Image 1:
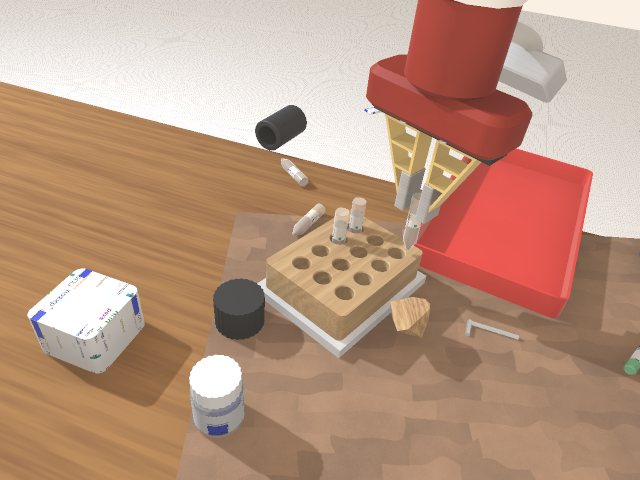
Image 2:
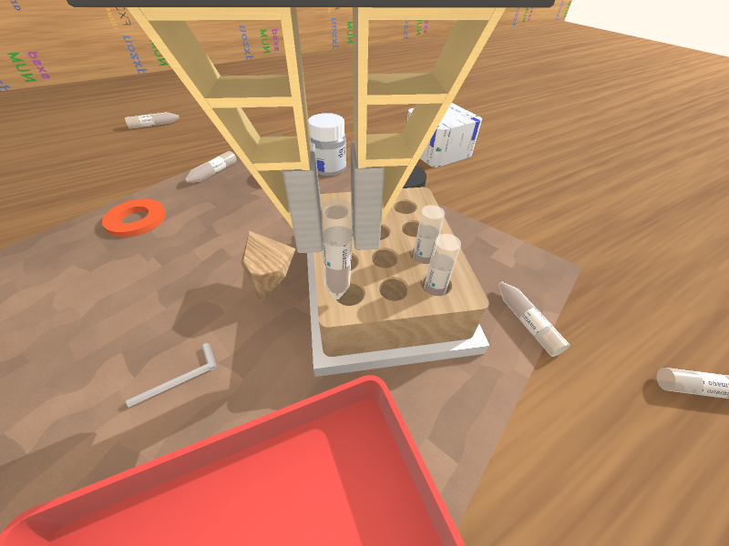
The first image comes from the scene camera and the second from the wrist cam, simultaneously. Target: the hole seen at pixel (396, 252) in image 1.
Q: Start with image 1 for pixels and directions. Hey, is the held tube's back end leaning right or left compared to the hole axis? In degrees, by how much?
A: left, 1 degree

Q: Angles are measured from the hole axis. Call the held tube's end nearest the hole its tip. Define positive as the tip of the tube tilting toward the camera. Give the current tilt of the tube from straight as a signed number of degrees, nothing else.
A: 3

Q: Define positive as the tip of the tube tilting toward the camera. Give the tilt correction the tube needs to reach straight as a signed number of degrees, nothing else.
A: -3
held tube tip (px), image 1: [407, 249]
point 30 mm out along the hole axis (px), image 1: [403, 225]
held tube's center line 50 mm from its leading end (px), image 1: [419, 199]
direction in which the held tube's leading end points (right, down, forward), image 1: [-0.08, 0.80, 0.59]
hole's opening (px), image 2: [349, 293]
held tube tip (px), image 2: [337, 297]
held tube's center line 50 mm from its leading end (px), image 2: [337, 215]
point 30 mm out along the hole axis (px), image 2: [348, 249]
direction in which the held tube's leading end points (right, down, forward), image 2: [-0.07, 0.66, 0.75]
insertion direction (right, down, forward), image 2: [-0.03, 0.68, 0.73]
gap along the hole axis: 0.4 cm
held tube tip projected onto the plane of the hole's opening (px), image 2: [337, 302]
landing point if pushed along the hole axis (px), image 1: [406, 253]
